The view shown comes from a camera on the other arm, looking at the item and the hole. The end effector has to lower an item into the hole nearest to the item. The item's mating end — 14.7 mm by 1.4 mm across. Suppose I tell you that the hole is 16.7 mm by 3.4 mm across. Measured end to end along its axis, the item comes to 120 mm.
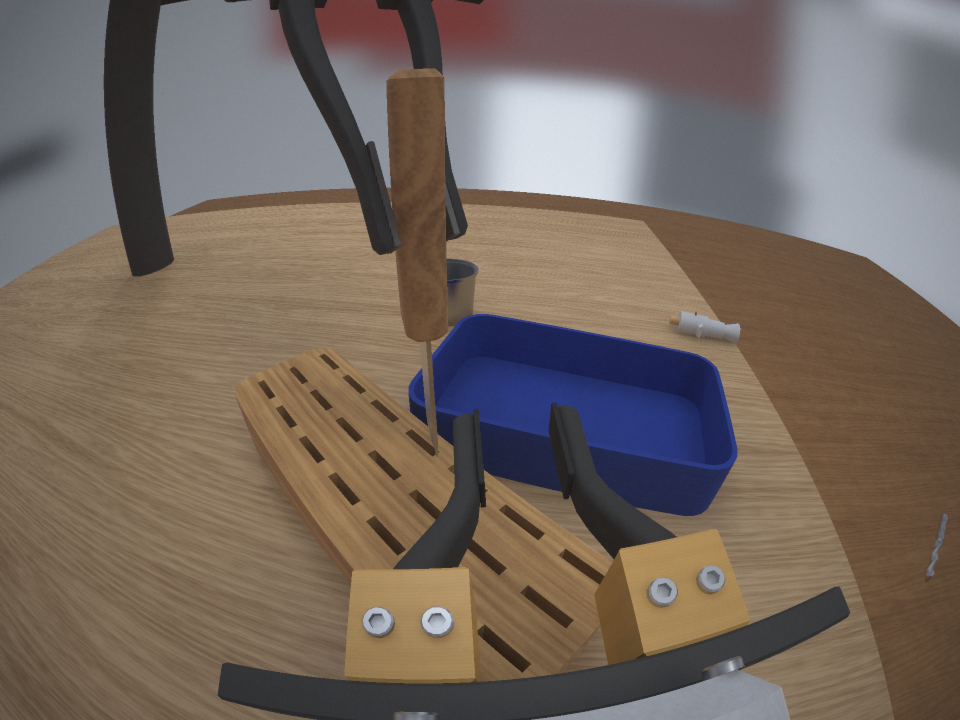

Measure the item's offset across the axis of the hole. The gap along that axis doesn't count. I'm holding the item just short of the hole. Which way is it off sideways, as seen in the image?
Right.
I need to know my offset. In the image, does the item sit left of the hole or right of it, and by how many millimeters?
Right of it, 4.2 mm
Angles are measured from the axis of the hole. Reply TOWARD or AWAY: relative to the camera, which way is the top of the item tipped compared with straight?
TOWARD
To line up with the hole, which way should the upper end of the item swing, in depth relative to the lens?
Away from the lens
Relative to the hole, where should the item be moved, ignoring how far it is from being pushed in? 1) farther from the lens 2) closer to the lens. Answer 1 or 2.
1
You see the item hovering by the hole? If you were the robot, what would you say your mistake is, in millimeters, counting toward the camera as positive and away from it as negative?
+2.5 mm
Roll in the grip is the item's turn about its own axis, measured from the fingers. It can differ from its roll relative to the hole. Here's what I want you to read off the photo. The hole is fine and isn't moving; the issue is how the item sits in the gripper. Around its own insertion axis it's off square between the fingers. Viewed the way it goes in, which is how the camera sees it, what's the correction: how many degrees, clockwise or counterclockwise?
21 degrees counterclockwise
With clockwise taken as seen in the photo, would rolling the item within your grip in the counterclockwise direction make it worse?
No
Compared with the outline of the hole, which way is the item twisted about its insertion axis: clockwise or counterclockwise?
It's twisted clockwise.
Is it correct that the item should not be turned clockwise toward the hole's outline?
Yes
